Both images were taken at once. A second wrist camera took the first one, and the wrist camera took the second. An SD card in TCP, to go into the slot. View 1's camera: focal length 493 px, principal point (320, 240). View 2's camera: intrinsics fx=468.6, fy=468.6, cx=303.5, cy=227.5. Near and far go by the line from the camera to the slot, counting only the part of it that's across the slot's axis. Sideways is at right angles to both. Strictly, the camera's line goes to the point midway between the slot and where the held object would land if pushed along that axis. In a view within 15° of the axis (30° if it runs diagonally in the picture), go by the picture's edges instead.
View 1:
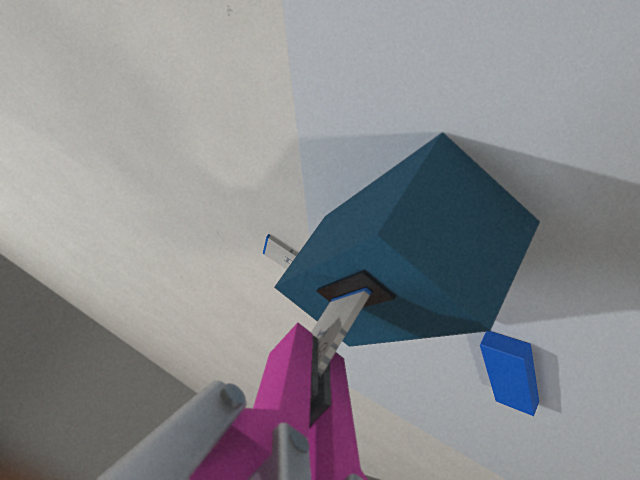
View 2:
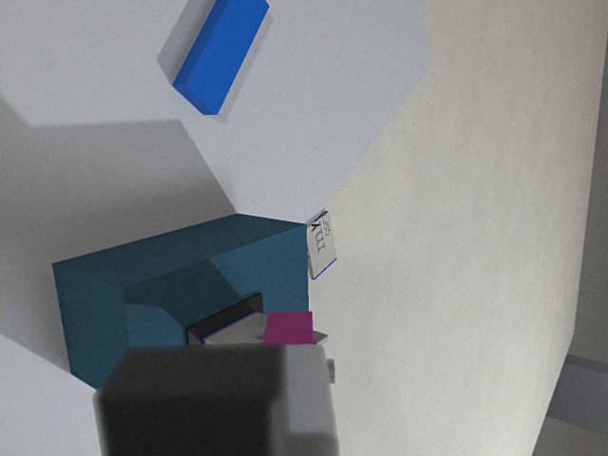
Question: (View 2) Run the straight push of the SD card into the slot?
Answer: Yes. It's lined up and straight, so push it straight in.
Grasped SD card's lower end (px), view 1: (350, 295)
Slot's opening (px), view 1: (351, 294)
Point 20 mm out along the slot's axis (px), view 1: (318, 348)
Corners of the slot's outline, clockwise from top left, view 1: (332, 297), (367, 286), (373, 291), (338, 302)
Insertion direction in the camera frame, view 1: [0.52, -0.74, 0.43]
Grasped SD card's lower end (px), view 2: (230, 326)
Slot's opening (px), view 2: (229, 326)
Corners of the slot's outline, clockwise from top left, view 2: (200, 337), (254, 309), (254, 316), (201, 344)
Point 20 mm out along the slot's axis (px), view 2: (274, 342)
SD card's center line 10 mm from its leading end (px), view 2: (251, 334)
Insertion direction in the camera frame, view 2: [-0.80, -0.13, 0.59]
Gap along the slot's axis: 0 mm
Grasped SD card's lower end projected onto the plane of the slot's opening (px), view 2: (229, 326)
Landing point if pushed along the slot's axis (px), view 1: (351, 294)

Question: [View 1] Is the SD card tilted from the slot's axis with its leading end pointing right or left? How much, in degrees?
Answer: 0 degrees

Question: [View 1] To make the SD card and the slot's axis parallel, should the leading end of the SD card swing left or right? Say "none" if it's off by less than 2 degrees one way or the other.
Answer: none
